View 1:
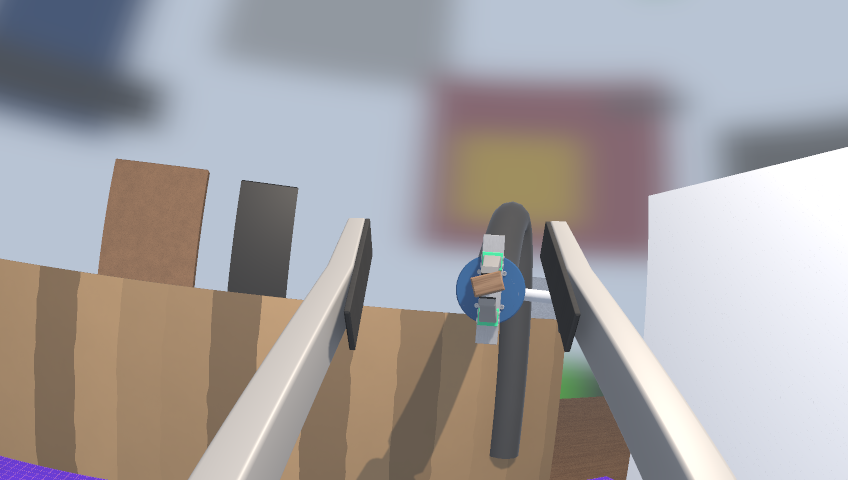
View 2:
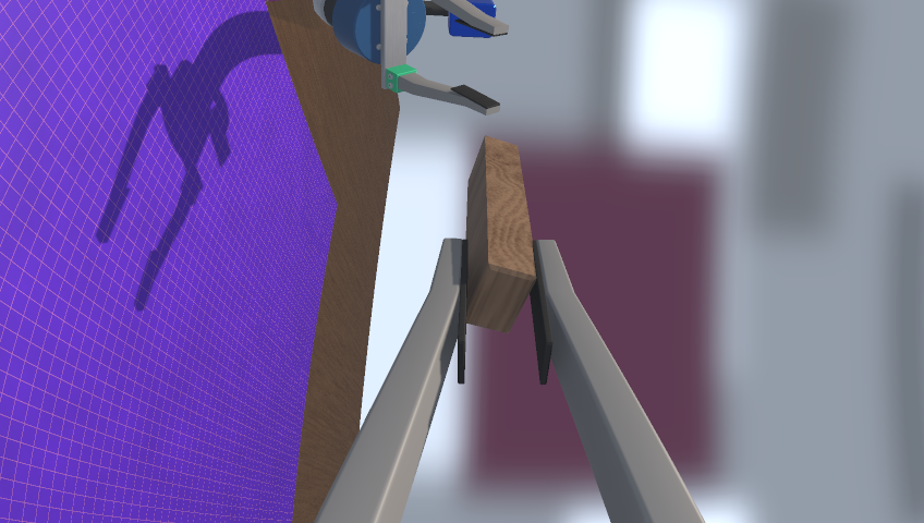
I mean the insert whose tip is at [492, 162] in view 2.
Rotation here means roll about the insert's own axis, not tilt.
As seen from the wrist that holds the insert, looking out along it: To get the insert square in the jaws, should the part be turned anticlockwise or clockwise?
anticlockwise
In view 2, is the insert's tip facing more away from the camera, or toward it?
away
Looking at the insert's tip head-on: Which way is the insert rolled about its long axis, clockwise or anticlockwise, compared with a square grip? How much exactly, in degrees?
anticlockwise, 18°
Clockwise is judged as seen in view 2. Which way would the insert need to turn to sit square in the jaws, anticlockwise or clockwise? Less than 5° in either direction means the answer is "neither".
anticlockwise
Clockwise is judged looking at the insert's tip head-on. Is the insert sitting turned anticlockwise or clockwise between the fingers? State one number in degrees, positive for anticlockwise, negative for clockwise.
18
